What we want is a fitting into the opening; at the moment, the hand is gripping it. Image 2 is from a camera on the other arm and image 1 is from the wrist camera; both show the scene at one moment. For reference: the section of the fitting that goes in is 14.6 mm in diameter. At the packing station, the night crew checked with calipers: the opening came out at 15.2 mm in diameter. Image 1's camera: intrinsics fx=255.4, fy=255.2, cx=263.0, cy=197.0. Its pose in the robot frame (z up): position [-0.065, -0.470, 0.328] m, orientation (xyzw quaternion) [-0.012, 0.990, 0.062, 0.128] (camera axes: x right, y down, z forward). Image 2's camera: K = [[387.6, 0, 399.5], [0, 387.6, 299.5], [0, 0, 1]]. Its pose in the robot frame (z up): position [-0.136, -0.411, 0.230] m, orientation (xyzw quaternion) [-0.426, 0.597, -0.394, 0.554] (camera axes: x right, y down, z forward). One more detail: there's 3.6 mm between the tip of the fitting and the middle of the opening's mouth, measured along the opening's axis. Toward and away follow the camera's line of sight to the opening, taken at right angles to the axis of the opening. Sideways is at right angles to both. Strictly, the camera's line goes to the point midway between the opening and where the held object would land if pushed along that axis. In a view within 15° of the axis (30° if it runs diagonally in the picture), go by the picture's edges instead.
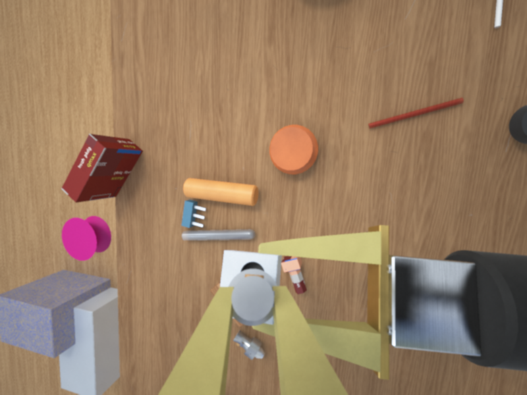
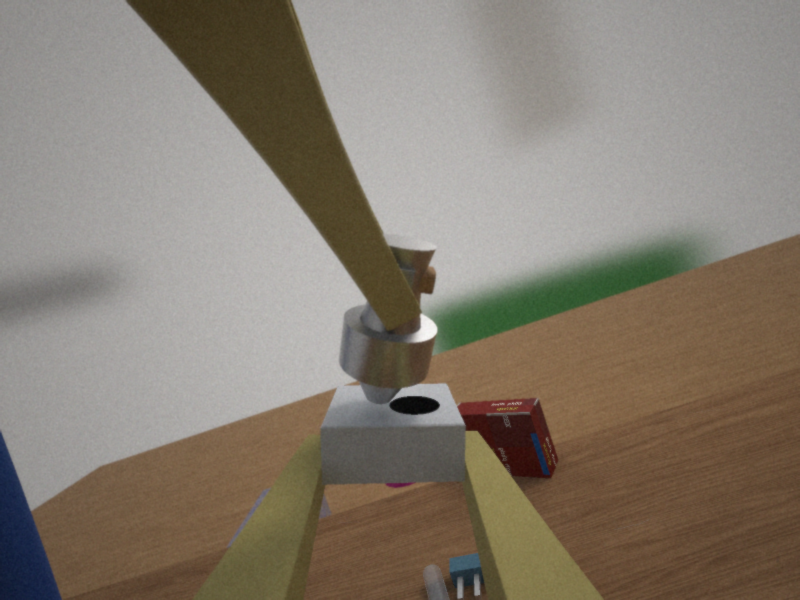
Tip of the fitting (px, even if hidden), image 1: (252, 295)
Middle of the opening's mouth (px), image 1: (252, 274)
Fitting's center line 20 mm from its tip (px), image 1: (252, 296)
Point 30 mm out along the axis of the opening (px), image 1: (236, 280)
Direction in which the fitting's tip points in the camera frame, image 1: [-0.04, 0.34, 0.94]
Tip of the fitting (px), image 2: (378, 396)
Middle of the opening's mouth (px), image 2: (414, 404)
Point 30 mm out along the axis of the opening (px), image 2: (413, 305)
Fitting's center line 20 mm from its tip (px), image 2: (388, 334)
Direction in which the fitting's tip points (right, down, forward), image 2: [-0.16, 0.93, 0.33]
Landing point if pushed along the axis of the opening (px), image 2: (378, 408)
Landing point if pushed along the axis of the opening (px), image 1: (254, 294)
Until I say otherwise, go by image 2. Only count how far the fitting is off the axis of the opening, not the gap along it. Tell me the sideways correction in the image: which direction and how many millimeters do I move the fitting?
Right, 11 mm
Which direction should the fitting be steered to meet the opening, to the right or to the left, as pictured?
It should be steered to the right.
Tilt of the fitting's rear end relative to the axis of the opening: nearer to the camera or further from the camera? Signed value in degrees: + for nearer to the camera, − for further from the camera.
13
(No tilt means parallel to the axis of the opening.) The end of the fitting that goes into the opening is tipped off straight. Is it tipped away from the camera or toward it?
away
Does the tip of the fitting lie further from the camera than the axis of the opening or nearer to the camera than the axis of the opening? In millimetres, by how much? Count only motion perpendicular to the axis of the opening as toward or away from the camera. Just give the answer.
2 mm nearer
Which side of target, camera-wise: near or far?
Near.
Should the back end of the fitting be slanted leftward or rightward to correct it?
It should be slanted leftward.
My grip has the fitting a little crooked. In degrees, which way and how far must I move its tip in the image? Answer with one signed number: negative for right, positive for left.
-10°
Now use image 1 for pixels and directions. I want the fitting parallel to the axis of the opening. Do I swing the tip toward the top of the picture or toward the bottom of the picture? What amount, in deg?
1° up
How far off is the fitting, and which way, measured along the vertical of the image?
10 mm toward the bottom
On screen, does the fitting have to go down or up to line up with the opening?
Up
